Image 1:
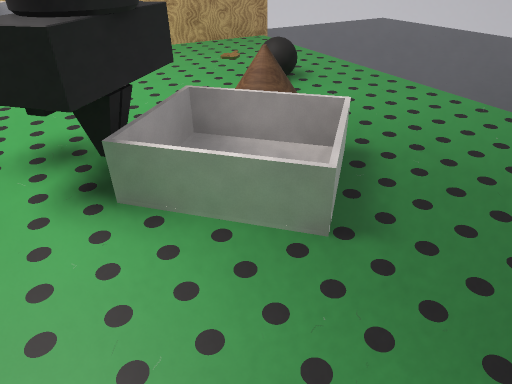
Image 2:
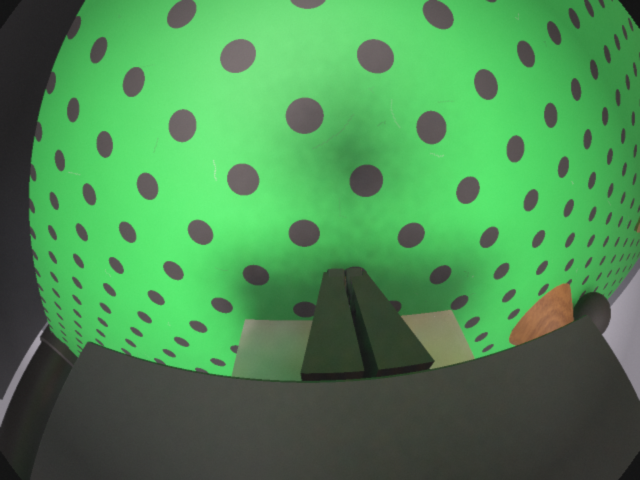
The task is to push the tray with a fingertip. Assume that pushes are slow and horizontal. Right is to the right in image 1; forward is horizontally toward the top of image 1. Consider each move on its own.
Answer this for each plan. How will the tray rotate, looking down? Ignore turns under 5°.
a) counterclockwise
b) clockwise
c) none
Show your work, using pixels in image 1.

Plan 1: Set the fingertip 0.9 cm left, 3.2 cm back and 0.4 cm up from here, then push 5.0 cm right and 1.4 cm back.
Center of mass: [243, 154]
Path: [83, 169] to [151, 178]
Looking along the push, its line passes 4.1 cm right of the center of mass.
Pushing on the right turns it counterclockwise.
Answer: a

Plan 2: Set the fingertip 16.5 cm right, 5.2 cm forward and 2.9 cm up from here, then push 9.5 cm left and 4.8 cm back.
Center of mass: [243, 154]
Path: [323, 92] to [203, 113]
Looking along the push, its line passes 3.5 cm right of the center of mass.
Pushing on the right turns it counterclockwise.
Answer: a

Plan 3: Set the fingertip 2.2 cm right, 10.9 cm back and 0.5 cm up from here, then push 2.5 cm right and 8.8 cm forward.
Center of mass: [243, 154]
Path: [82, 239] to [168, 159]
Looking along the push, its line passes 5.1 cm left of the center of mass.
Pushing on the left turns it clockwise.
Answer: b

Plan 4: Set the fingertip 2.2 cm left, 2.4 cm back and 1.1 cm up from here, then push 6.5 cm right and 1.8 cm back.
Center of mass: [243, 154]
Path: [66, 153] to [153, 165]
Looking along the push, its line passes 3.7 cm right of the center of mass.
Pushing on the right turns it counterclockwise.
Answer: a

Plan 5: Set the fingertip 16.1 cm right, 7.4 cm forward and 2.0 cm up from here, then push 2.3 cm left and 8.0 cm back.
Center of mass: [243, 154]
Path: [314, 94] to [297, 128]
Looking along the push, its line passes 3.3 cm left of the center of mass.
Pushing on the left turns it clockwise.
Answer: b

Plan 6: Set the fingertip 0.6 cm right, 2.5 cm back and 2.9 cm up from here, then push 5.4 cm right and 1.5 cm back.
Center of mass: [243, 154]
Path: [100, 129] to [178, 138]
Looking along the push, its line passes 3.0 cm right of the center of mass.
Pushing on the right turns it counterclockwise.
Answer: a

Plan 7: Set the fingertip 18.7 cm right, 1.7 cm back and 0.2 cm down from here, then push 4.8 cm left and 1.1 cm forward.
Center of mass: [243, 154]
Path: [365, 163] to [297, 157]
Looking along the push, its line passes 2.3 cm right of the center of mass.
Pushing on the right turns it counterclockwise.
Answer: a
